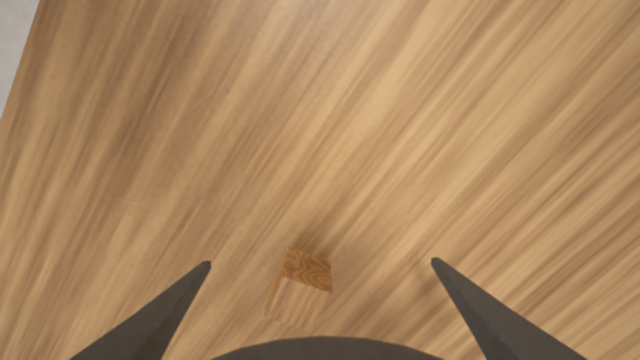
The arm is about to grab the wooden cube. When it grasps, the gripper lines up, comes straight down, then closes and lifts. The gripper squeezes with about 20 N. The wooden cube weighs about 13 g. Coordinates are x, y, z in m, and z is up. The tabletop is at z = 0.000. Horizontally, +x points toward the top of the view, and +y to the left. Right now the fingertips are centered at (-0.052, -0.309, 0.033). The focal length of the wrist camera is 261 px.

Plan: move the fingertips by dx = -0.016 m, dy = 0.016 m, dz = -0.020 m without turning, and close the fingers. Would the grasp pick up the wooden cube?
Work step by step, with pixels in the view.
Open fingertips: (200, 267) and (384, 264)
Their height above the table: 0.013 m
Way in: clear.
The fingers overlap it by 0.015 m from their tips.
They meet a corner or a slope.
That's too steep for friction to hold.
Answer: No.
